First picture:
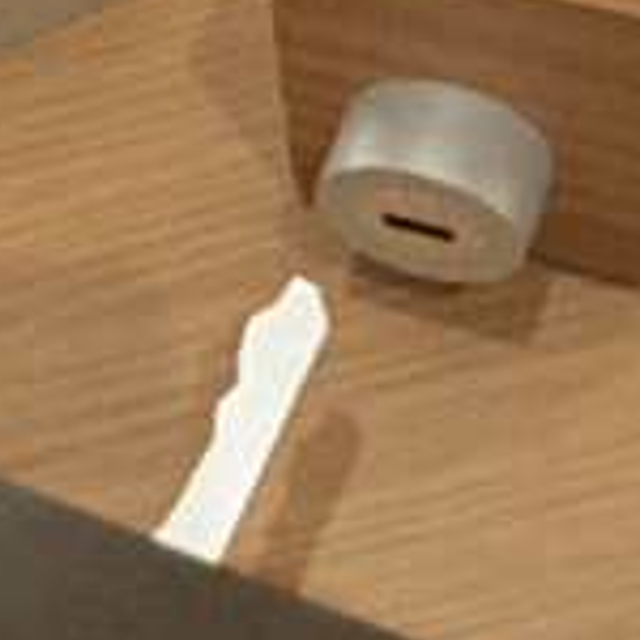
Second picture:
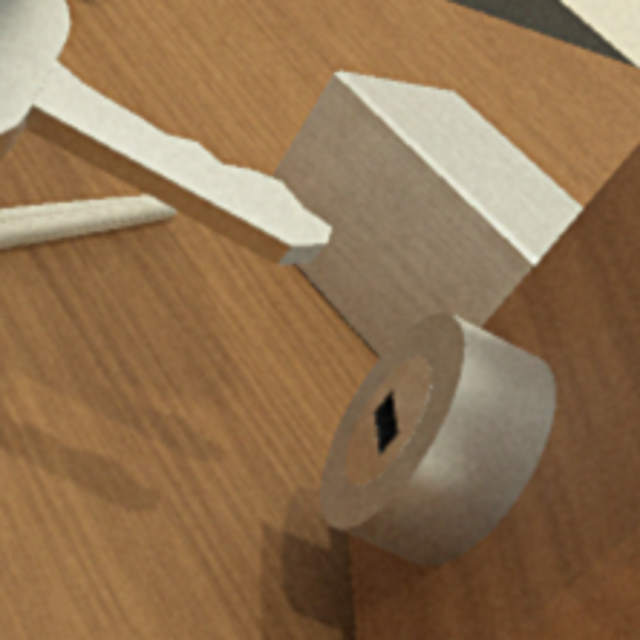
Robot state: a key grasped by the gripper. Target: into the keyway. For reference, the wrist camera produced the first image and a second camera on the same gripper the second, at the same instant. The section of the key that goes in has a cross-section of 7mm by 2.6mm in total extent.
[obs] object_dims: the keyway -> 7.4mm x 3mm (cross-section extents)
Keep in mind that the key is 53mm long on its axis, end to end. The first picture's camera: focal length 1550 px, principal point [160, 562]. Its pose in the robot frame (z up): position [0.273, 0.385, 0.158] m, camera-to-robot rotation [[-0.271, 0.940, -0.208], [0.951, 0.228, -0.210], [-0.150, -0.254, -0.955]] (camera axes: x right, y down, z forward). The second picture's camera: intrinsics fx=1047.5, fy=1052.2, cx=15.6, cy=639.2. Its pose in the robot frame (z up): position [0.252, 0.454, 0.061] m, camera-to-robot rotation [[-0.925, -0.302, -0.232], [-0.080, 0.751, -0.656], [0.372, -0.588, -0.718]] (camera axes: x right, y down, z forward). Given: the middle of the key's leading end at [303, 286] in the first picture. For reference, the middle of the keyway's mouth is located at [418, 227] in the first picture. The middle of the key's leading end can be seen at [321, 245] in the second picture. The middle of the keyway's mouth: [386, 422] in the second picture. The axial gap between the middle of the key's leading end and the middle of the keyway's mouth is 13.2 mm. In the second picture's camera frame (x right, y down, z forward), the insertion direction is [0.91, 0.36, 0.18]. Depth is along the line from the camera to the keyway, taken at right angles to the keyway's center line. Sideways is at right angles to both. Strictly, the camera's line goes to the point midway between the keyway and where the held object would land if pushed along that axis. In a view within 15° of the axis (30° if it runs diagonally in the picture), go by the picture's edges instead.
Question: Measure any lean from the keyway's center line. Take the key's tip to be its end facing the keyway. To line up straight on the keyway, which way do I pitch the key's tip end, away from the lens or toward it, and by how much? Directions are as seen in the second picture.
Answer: Away from the lens, 4°
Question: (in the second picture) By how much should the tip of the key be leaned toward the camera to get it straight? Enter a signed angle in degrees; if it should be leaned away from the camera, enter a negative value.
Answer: -4°
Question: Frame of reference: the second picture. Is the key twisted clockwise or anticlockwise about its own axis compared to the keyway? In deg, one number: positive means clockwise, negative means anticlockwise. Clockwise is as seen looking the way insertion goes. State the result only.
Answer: 17
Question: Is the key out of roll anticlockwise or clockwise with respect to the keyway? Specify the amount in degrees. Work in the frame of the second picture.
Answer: Clockwise, 17°
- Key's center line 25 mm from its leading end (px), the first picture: [191, 521]
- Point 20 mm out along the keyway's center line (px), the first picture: [353, 406]
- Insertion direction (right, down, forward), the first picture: [0.35, -0.92, 0.19]
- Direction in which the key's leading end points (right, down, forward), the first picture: [0.42, -0.89, 0.17]
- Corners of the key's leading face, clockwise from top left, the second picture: [331, 227], [326, 242], [311, 262], [315, 247]
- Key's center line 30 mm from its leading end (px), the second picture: [29, 85]
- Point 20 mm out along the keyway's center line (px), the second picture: [202, 336]
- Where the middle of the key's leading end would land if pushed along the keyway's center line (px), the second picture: [442, 305]
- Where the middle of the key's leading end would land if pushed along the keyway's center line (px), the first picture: [349, 163]
